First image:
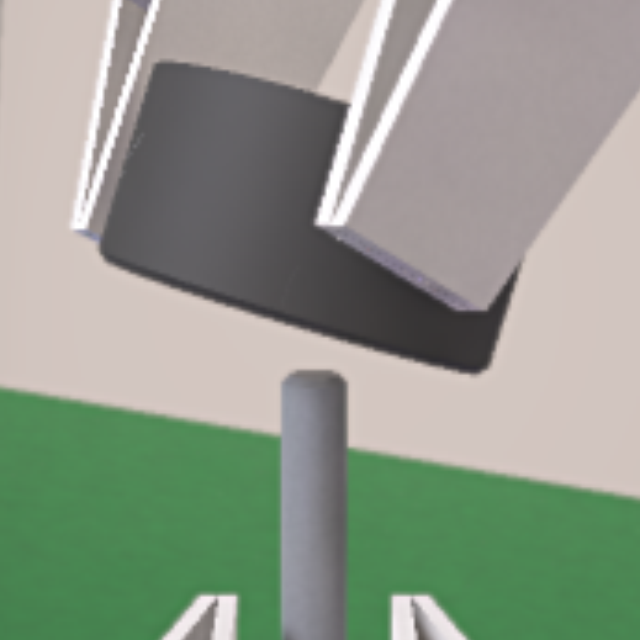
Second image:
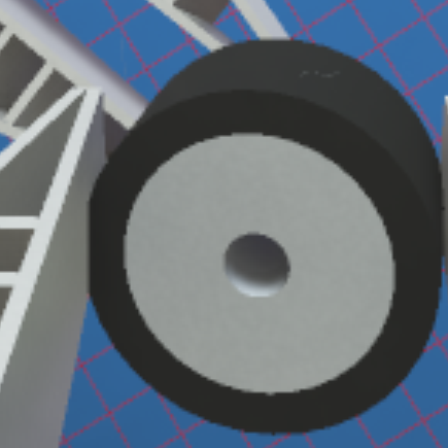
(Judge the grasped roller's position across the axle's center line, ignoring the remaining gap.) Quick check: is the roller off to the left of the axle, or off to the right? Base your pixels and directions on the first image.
It's off to the left.
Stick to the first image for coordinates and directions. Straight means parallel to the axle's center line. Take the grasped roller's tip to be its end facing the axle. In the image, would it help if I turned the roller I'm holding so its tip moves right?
Yes
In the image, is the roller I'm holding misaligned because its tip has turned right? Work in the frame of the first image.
No
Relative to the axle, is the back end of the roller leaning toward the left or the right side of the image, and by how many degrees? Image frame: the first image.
Toward the right side, 17 degrees
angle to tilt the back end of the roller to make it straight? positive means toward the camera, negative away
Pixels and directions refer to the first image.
+6°
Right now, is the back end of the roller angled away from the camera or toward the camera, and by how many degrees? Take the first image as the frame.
Away from the camera, 6 degrees
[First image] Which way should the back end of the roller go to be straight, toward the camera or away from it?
Toward the camera, by 6°.
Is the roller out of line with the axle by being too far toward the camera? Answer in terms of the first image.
Yes
